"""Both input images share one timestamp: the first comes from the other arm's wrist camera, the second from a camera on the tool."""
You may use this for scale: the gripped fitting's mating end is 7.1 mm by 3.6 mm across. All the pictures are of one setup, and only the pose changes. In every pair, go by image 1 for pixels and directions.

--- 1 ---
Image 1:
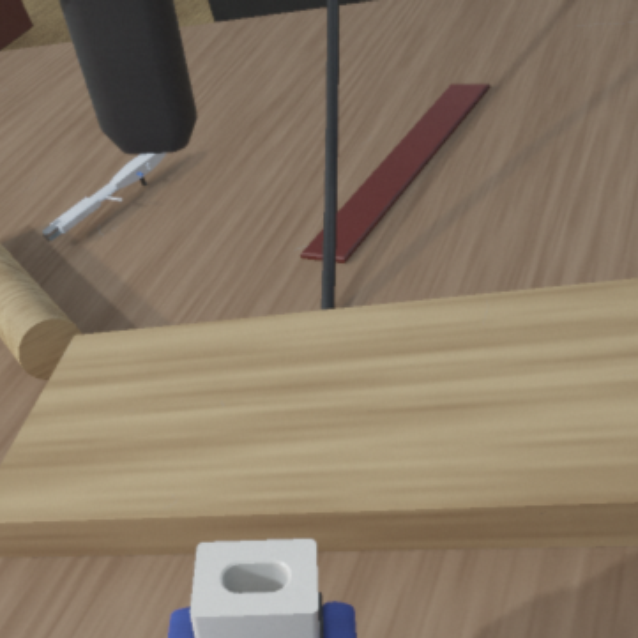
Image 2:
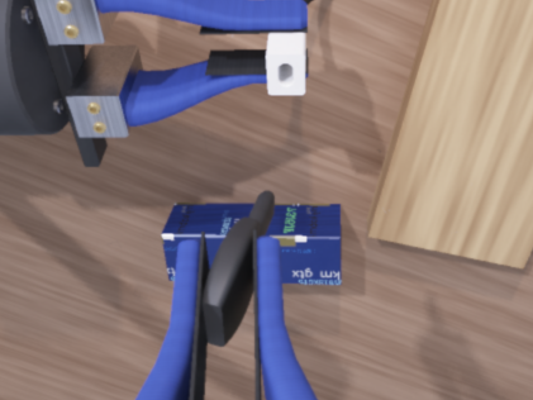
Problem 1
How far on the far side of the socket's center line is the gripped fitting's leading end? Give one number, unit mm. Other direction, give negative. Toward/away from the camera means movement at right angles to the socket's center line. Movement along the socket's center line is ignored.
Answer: -0.8
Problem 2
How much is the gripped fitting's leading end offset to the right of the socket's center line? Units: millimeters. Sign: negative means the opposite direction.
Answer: -4.1
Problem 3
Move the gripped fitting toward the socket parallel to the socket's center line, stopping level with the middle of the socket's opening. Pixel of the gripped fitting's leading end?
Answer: (220, 587)

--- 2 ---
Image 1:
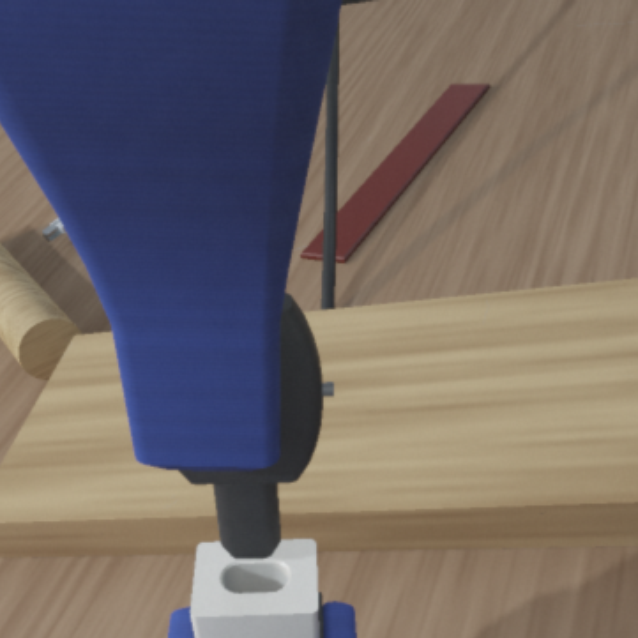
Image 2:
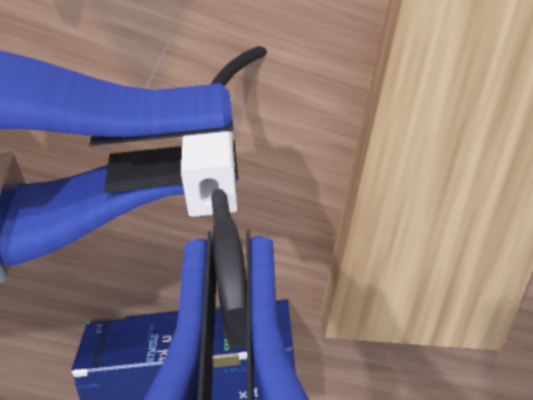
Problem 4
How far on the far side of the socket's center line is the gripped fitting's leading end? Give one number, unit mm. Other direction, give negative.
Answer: +2.0
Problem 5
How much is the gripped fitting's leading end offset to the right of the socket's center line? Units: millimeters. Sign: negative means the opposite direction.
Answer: -0.1
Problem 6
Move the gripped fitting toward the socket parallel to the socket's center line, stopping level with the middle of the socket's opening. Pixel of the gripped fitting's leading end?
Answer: (253, 563)
